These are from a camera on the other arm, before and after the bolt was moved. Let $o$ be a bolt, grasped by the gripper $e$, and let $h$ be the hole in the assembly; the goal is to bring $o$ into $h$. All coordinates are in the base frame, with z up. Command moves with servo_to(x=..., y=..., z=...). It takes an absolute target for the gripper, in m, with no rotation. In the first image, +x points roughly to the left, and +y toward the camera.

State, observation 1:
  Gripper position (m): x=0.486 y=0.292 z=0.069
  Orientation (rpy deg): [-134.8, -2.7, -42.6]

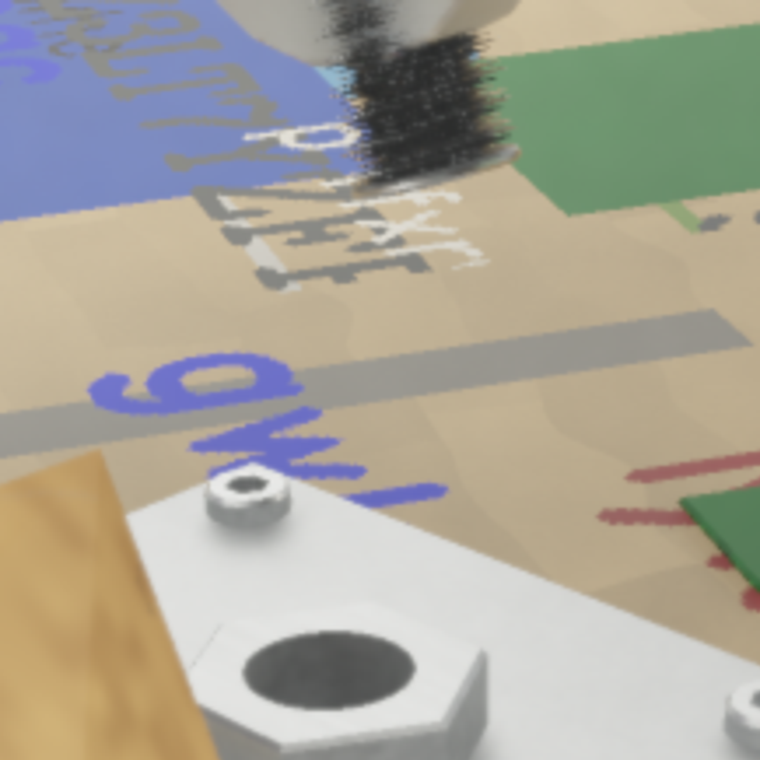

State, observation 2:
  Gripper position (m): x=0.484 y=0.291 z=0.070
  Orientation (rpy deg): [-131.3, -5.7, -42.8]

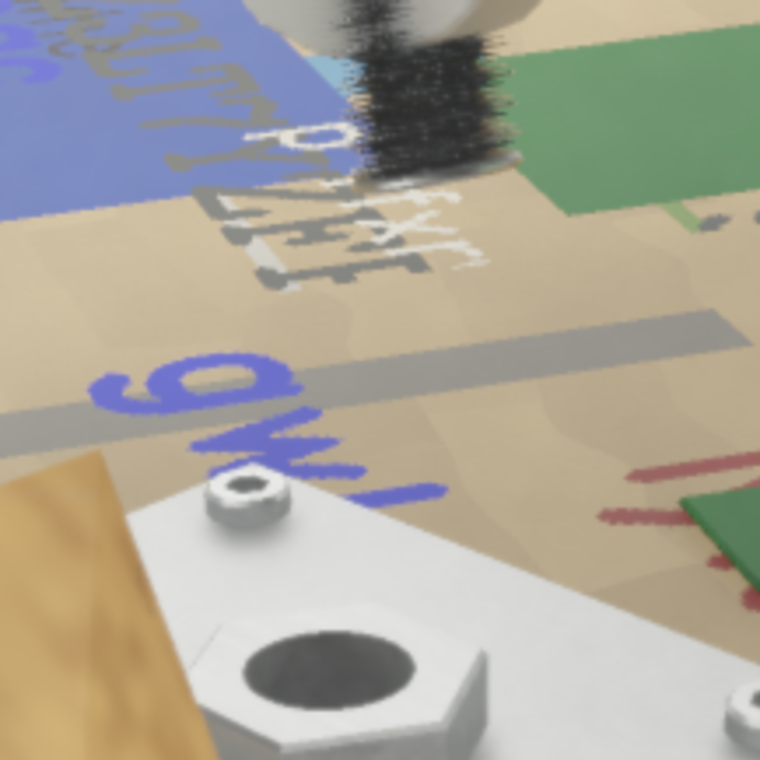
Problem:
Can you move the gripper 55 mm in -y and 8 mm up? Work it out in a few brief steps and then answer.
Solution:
Now at x=0.484 y=0.291 z=0.070
Move by x=0.000 y=-0.055 z=0.008
x: 0.484 + 0.000 = 0.484
y: 0.291 - 0.055 = 0.236
z: 0.070 + 0.008 = 0.078
Final answer: servo_to(x=0.484, y=0.236, z=0.078)
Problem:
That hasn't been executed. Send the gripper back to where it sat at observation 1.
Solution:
servo_to(x=0.486, y=0.292, z=0.069)
